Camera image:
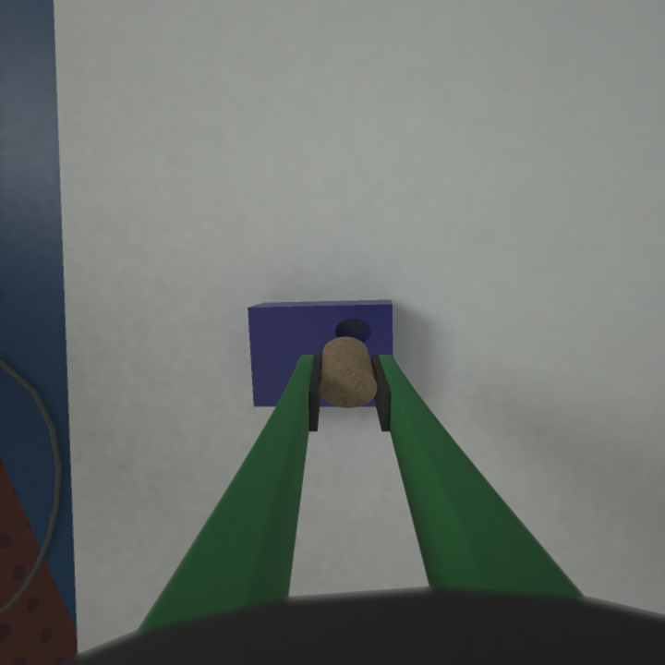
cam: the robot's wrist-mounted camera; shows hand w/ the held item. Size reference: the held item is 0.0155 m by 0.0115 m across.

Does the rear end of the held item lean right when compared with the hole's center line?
Yes

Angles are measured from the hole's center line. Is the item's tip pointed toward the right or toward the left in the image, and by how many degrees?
Toward the left, 6°

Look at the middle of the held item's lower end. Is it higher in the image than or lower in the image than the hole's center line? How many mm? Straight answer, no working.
Lower, 1.3 mm

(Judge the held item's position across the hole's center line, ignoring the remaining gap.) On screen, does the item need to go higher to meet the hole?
Yes

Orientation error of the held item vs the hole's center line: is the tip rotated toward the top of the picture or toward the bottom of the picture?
Up
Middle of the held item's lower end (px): (345, 352)
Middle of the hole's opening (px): (353, 331)
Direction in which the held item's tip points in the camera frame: [0.00, -0.22, 0.97]

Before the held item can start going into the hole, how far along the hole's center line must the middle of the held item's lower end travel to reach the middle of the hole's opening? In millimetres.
Unclear when looking along the axis: probably 29 to 50 mm. A side view would settle it.
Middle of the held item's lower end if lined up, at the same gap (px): (345, 349)
